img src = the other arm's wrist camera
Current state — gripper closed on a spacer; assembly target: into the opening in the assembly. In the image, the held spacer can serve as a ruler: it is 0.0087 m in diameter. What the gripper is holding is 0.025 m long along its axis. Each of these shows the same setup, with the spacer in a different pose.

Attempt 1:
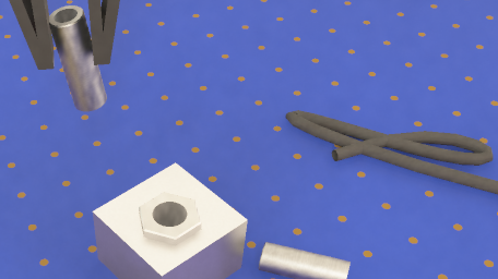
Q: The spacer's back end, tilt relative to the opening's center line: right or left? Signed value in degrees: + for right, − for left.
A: -9
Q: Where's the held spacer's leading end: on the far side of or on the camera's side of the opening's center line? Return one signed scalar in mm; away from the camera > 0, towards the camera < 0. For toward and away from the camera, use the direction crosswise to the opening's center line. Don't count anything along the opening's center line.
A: 16

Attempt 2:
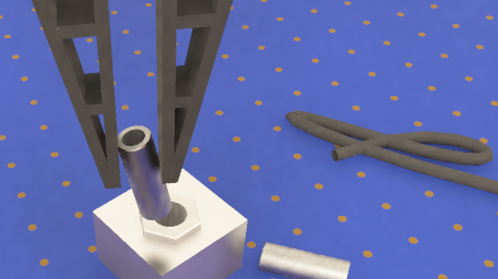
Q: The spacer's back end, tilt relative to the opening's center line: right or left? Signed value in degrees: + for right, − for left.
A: -12
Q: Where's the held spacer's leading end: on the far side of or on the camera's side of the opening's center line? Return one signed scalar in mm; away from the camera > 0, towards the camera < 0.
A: -6
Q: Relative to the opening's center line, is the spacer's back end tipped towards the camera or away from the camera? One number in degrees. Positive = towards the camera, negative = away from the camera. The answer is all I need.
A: 1

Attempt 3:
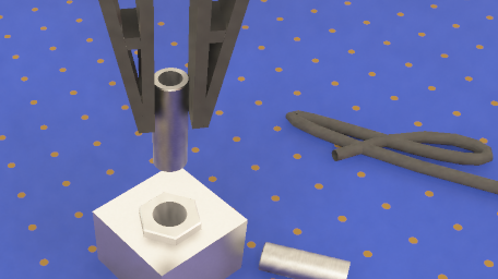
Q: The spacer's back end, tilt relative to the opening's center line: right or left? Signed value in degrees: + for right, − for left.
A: 0
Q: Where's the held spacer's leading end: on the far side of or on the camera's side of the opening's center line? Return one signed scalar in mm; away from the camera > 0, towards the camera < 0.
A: 0
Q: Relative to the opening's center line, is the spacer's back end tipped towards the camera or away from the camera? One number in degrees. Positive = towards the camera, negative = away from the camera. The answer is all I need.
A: 0

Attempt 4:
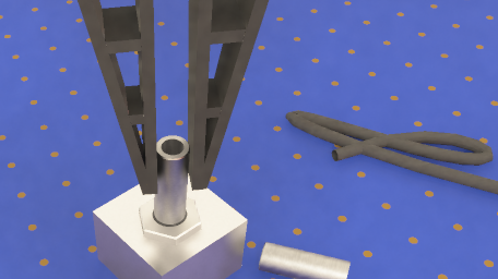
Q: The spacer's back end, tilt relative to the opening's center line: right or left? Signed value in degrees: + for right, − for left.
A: 1
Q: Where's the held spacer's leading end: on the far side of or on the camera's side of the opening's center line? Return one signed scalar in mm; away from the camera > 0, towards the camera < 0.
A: 0
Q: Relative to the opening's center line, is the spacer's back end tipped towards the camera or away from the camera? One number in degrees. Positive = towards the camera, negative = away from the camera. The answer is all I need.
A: 3

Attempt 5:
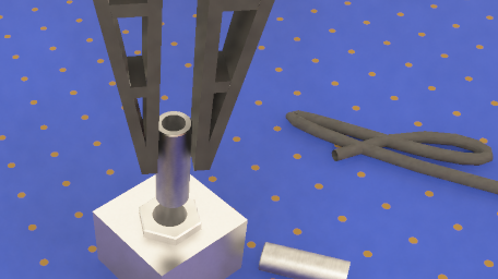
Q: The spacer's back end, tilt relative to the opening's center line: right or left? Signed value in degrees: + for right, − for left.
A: 0
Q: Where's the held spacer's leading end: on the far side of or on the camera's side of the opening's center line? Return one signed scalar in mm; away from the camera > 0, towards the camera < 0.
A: -4
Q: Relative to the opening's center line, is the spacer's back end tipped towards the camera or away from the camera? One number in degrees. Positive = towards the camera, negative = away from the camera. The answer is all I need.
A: 3

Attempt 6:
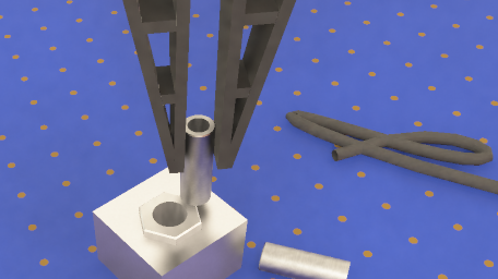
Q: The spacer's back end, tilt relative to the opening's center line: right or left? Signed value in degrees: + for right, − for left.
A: 0
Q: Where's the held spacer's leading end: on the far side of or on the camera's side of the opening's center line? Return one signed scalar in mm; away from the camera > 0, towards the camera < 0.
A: 7
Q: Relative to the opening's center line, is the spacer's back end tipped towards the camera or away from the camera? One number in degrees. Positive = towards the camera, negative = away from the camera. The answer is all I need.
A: 0

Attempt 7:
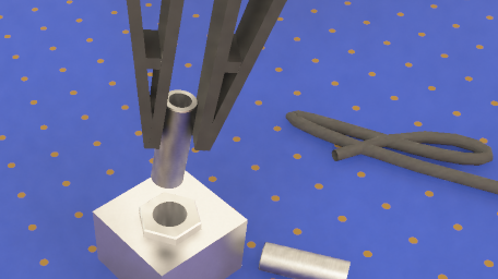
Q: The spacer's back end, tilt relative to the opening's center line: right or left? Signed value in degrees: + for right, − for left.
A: 7
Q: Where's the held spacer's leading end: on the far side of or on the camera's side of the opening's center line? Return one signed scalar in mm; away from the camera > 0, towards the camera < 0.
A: 2
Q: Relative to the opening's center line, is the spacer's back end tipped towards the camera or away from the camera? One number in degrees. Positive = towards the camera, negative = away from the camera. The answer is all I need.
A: -1

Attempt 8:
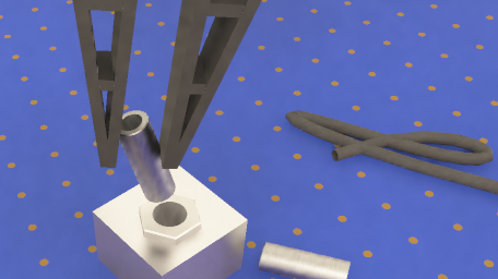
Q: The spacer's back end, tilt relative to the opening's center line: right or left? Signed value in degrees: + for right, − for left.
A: -16
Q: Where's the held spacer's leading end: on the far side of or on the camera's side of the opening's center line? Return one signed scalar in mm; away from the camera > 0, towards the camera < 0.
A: 0
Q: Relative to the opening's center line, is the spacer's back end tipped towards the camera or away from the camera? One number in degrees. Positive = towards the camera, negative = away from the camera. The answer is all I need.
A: 3
